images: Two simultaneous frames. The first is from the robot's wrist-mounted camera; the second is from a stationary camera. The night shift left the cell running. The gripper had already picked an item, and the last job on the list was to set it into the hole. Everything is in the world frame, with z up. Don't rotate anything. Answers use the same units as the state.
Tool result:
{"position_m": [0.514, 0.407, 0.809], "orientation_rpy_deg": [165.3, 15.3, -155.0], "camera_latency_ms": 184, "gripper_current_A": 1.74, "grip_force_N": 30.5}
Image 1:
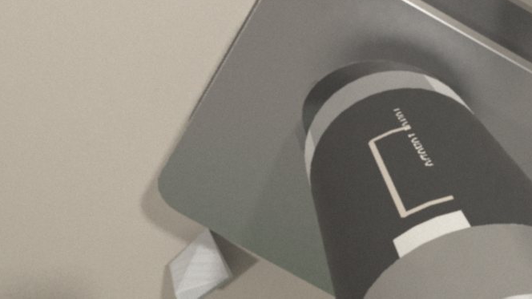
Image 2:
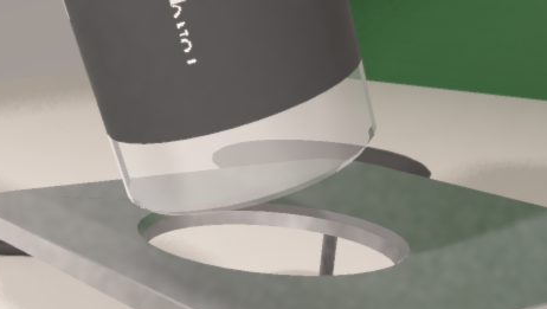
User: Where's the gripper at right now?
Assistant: [0.514, 0.407, 0.809]

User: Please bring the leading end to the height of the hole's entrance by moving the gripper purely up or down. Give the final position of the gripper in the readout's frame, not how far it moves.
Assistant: [0.514, 0.407, 0.790]
